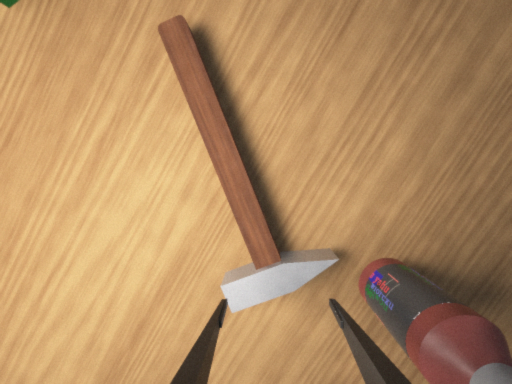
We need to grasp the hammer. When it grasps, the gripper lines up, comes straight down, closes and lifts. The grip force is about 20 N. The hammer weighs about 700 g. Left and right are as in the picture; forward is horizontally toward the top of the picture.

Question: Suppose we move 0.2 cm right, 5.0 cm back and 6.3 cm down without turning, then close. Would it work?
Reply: No.

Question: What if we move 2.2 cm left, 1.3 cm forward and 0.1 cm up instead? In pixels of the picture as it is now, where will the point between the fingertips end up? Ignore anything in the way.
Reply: (249, 285)

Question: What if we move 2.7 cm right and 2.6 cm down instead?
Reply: (306, 284)

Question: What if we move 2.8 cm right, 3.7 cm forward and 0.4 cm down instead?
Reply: (315, 252)

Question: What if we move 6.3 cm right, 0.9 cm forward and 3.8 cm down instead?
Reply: (344, 269)
